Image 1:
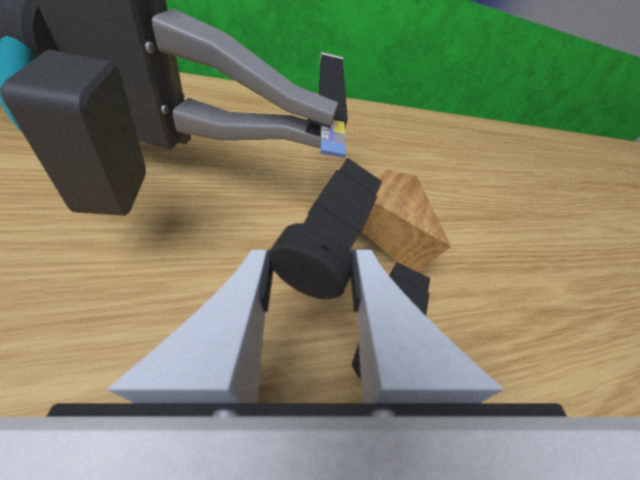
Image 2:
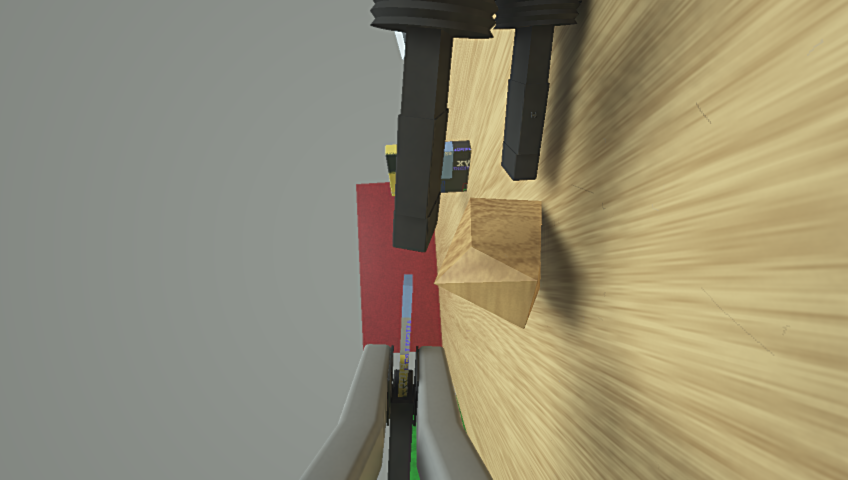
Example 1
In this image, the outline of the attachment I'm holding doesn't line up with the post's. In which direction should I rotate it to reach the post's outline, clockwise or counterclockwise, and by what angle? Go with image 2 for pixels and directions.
Counterclockwise, 12°.
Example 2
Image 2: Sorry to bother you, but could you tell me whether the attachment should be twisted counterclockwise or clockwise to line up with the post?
Counterclockwise
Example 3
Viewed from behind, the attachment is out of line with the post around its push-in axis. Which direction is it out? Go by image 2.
Clockwise
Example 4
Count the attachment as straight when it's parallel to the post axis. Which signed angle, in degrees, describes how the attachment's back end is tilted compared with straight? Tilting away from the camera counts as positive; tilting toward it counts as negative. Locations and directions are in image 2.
-23°
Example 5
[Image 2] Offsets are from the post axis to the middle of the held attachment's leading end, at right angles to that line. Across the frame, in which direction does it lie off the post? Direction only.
right
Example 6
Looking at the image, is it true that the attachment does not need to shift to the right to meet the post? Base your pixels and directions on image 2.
Yes
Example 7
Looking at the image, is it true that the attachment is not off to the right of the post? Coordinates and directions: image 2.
No
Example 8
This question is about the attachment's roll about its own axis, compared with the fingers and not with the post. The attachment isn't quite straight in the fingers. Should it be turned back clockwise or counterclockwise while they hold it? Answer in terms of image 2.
It should be turned back counterclockwise, 24 degrees.
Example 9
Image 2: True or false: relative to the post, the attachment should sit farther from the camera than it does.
False
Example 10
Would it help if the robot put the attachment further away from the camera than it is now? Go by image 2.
No
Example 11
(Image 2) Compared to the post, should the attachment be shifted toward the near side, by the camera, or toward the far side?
Toward the near side, 15.1 mm.
